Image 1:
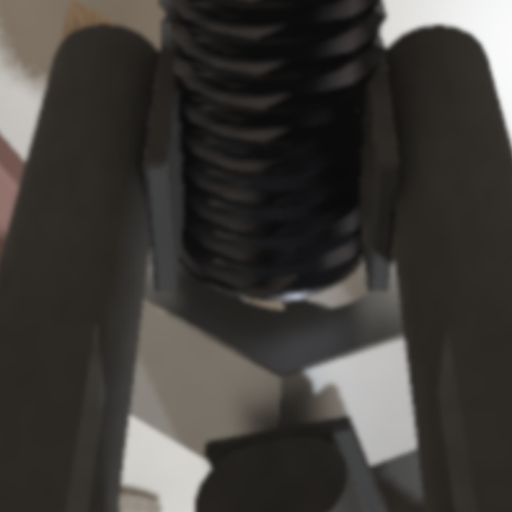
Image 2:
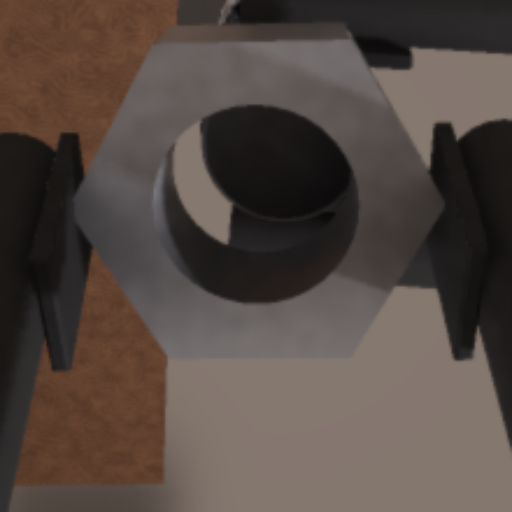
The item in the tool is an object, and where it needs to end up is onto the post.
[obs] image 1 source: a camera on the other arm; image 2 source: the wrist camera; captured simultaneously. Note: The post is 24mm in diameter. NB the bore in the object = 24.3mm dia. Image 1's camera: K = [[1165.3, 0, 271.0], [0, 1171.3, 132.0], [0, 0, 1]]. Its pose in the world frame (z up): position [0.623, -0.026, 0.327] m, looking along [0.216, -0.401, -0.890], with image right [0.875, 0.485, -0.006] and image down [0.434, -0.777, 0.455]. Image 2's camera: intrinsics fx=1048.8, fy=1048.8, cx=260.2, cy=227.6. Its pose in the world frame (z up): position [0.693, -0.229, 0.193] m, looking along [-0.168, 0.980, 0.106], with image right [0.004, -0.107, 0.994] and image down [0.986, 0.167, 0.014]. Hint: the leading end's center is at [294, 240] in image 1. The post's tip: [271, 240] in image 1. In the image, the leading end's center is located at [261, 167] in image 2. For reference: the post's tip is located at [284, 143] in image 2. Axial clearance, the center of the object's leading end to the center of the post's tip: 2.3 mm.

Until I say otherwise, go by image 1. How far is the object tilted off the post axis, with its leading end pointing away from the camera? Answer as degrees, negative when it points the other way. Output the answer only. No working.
-2
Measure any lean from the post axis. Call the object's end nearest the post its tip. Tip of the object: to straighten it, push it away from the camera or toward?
Away
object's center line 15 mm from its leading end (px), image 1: [288, 330]
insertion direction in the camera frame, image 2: [0.00, -0.32, 0.95]
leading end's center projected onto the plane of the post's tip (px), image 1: [295, 225]
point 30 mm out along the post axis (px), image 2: [292, 210]
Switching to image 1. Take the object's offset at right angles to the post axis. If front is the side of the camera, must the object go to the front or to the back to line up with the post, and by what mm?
To the front, 3.1 mm.
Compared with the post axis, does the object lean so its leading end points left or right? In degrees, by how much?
2° right
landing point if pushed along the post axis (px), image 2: [261, 162]
